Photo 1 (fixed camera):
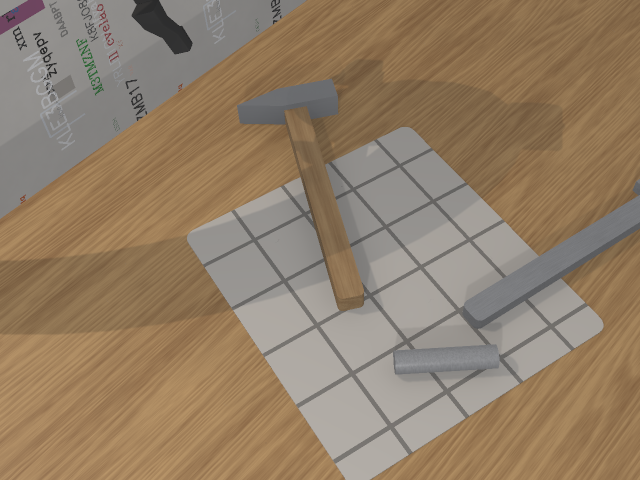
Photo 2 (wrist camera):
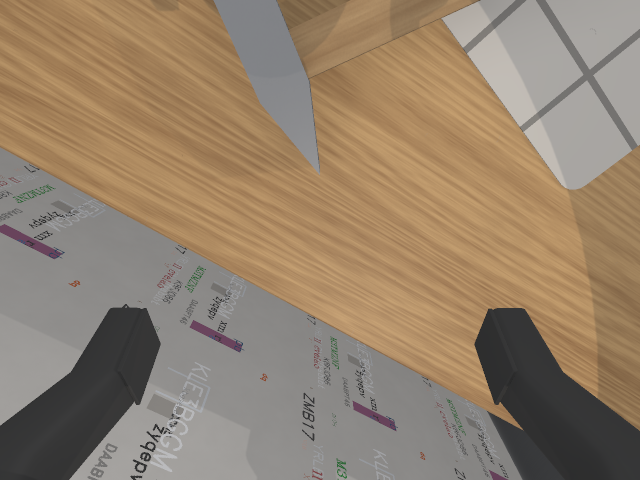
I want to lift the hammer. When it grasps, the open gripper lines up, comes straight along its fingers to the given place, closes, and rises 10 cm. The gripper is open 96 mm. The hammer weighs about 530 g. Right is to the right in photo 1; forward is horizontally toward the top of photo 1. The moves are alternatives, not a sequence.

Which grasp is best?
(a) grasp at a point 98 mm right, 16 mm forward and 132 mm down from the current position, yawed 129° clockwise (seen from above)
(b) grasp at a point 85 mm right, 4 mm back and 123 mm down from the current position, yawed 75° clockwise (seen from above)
(a)

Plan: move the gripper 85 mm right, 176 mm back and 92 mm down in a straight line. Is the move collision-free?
Yes.
